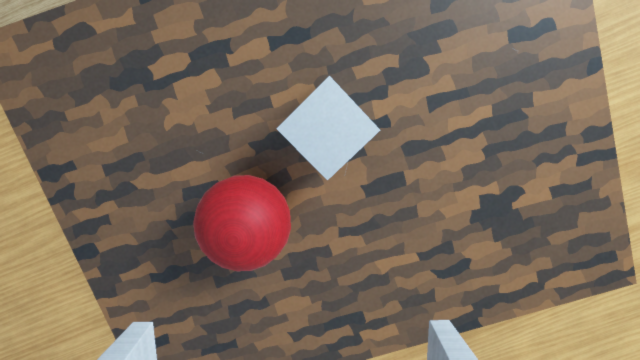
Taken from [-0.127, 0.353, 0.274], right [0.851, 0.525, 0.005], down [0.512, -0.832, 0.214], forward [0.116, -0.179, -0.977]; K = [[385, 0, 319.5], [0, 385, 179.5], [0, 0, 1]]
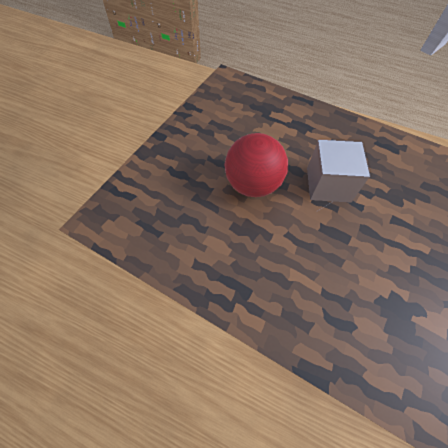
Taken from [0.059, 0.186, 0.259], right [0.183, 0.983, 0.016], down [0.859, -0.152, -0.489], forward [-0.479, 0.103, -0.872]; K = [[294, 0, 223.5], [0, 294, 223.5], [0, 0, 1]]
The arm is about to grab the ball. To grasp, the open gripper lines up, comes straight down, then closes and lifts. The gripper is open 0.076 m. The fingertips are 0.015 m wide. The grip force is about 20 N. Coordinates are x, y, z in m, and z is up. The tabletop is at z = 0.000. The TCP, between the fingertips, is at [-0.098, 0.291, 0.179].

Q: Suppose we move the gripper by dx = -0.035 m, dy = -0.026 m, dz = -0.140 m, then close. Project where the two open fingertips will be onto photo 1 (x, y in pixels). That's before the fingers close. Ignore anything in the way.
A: [178, 210] and [297, 210]

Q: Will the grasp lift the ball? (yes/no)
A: yes
